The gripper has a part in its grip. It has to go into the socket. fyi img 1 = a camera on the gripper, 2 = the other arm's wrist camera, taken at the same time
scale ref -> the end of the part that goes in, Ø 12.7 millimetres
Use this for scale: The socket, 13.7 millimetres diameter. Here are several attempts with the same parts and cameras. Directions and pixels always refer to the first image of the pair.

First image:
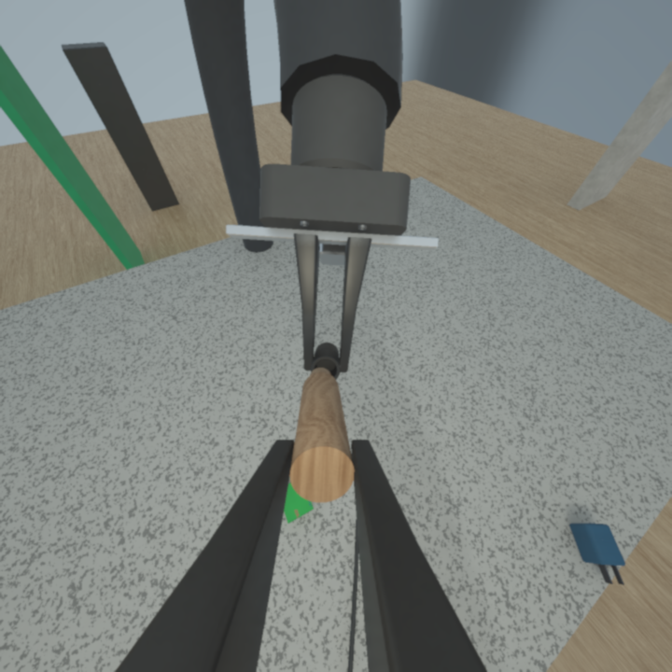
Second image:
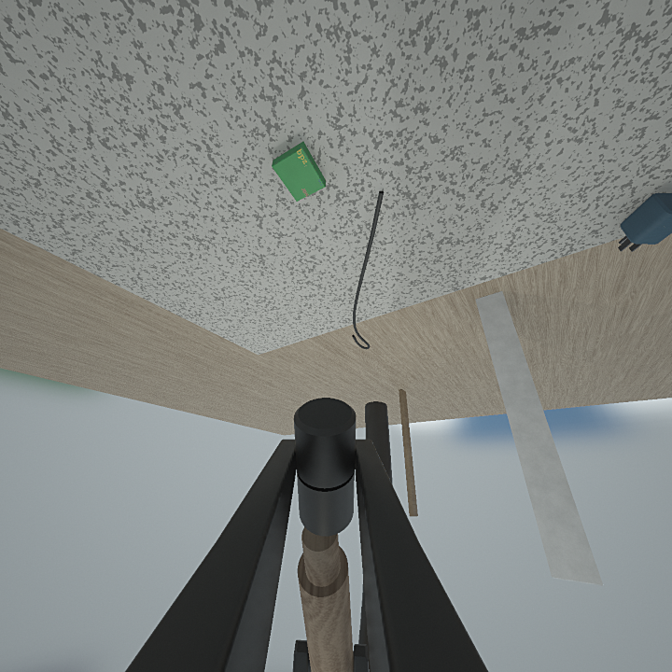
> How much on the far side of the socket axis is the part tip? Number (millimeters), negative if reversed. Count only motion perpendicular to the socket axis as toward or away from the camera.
0.6
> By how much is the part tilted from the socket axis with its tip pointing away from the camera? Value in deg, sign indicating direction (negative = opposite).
0
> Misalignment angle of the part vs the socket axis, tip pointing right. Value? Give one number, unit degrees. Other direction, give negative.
-3
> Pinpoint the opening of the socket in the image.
[325, 370]
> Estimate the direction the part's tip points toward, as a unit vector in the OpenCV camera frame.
[-0.06, -0.21, 0.98]

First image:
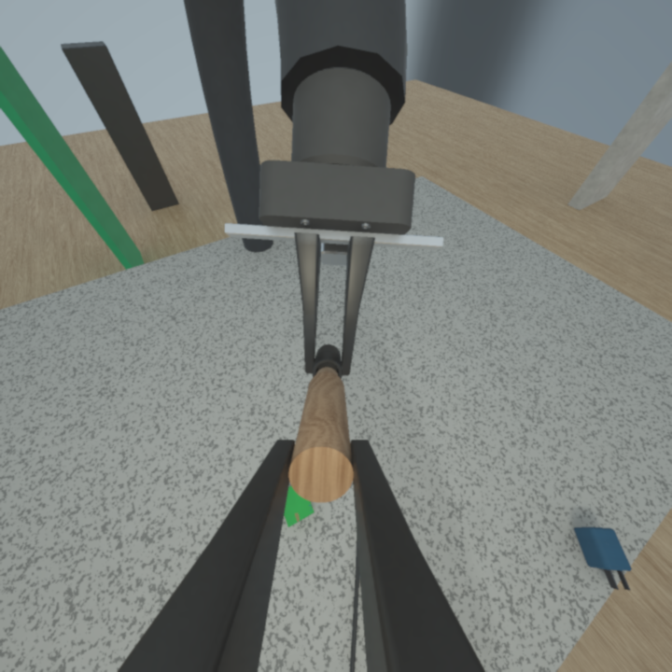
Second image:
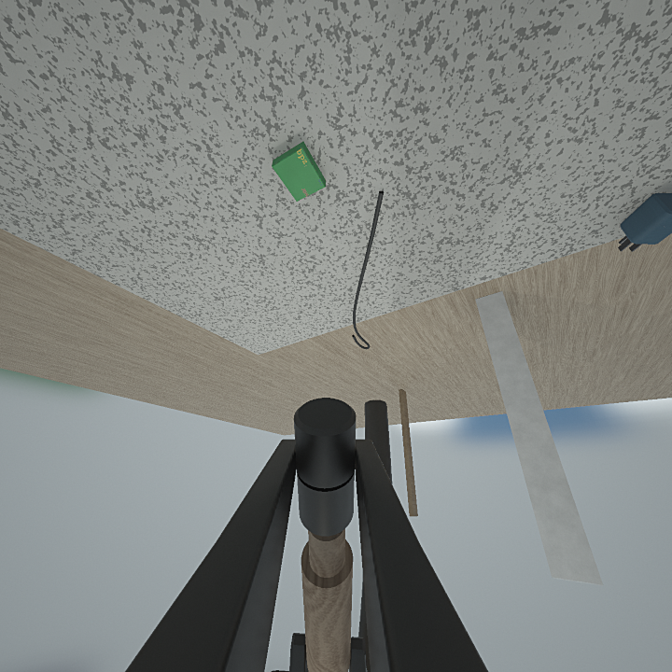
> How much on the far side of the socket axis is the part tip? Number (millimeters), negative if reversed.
0.0
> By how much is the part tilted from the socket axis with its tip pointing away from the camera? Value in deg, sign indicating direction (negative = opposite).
0
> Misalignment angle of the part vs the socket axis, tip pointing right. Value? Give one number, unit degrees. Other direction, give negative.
0
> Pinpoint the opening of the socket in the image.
[327, 373]
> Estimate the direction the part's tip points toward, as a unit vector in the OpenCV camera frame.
[-0.01, -0.21, 0.98]
